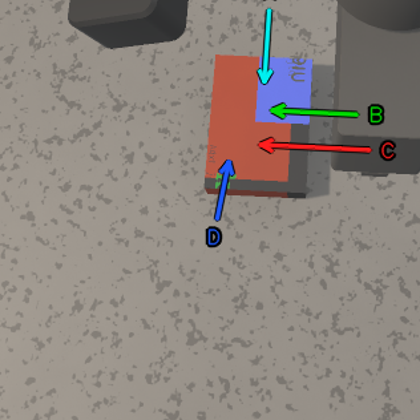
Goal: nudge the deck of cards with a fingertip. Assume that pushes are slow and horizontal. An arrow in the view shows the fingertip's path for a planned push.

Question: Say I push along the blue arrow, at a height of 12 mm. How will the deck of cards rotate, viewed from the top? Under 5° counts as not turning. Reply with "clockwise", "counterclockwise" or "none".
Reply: clockwise
